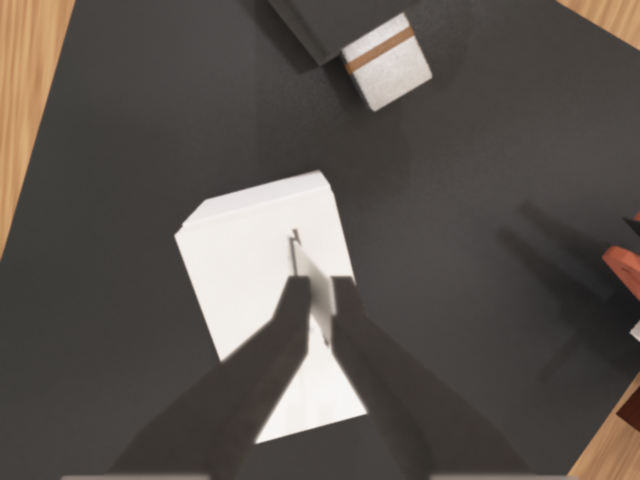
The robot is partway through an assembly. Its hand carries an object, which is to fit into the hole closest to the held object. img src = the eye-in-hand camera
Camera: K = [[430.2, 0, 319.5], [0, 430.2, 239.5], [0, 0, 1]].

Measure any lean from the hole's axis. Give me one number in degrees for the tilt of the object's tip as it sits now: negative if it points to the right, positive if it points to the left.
+10°

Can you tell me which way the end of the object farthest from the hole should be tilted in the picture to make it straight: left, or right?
Left

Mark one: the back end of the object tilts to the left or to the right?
right

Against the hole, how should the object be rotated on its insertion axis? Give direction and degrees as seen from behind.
Anticlockwise 8°

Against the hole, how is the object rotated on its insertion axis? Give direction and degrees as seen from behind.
Clockwise 8°

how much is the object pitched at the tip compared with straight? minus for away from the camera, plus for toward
-3°

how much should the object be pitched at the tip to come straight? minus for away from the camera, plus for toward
+3°

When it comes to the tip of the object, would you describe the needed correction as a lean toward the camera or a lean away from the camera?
Toward

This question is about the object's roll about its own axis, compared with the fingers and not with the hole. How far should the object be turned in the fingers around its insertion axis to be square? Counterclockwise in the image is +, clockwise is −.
-7°

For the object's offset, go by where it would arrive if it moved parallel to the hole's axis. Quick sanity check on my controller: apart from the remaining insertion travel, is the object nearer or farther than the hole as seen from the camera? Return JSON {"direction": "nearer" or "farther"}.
{"direction": "farther"}

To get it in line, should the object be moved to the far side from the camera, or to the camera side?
To the camera side, 1 mm.

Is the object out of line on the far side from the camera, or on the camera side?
On the far side from the camera, 1 mm.

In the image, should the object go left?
No

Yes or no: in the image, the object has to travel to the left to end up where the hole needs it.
No

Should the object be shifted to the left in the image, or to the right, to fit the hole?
It should be shifted to the right.
